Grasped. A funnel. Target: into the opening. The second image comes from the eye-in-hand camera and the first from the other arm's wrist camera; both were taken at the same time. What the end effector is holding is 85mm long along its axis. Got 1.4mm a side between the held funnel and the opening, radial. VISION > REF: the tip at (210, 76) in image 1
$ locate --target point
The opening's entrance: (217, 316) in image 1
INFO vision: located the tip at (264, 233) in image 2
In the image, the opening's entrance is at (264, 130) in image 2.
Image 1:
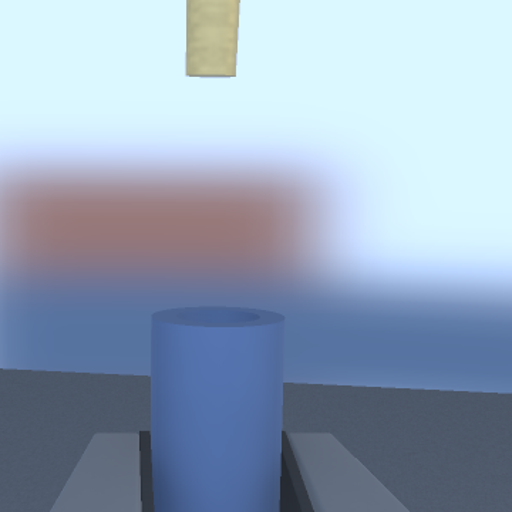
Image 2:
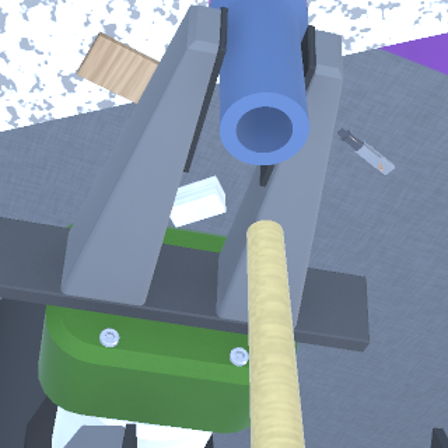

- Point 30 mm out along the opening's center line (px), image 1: (222, 55)
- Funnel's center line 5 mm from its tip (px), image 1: (212, 30)
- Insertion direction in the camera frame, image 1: [0.00, 0.98, 0.18]
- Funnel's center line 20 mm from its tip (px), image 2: (270, 332)
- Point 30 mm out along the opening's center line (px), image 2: (271, 248)
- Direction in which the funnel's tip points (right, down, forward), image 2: [-0.01, -0.78, 0.62]
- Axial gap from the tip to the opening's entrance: 27.9 mm
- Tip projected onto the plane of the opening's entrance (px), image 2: (259, 124)
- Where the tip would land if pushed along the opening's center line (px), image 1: (207, 314)
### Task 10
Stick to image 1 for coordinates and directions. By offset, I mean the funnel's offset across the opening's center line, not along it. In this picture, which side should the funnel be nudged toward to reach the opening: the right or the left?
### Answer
It should be nudged toward the right.
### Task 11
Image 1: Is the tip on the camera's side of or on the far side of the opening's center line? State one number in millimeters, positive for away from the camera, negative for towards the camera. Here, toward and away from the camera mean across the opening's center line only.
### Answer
+0.9
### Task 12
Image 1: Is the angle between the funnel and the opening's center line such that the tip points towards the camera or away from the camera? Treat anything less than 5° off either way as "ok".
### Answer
ok
